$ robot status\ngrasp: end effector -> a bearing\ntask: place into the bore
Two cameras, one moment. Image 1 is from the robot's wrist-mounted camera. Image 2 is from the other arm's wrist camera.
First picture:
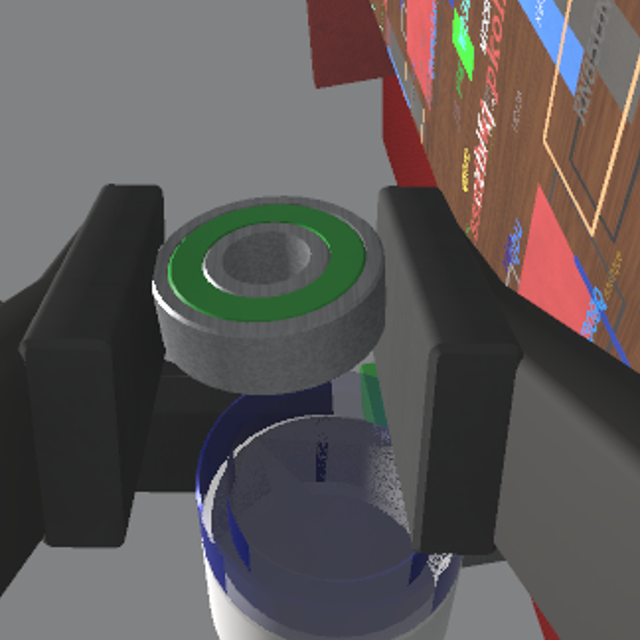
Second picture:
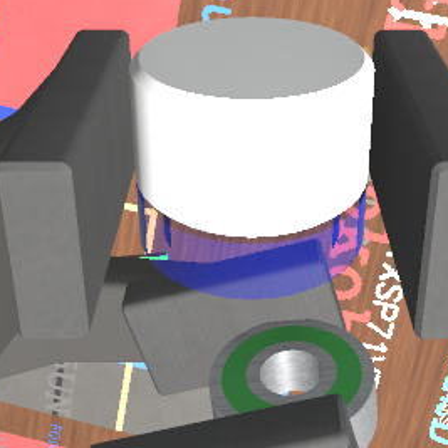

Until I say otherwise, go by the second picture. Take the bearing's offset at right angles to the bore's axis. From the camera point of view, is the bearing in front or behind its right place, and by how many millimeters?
In front, 5.7 mm
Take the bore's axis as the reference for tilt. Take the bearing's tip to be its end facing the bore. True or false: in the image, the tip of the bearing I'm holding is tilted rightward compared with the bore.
False
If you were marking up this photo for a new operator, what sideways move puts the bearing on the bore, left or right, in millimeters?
Left, 5.3 mm
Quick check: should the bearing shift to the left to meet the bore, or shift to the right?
It should shift to the left.
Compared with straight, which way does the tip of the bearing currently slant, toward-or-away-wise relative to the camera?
Away from the camera
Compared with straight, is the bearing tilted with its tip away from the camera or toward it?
It's tilted with its tip away from the camera.
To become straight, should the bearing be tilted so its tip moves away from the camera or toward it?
It should be tilted so its tip moves toward the camera.
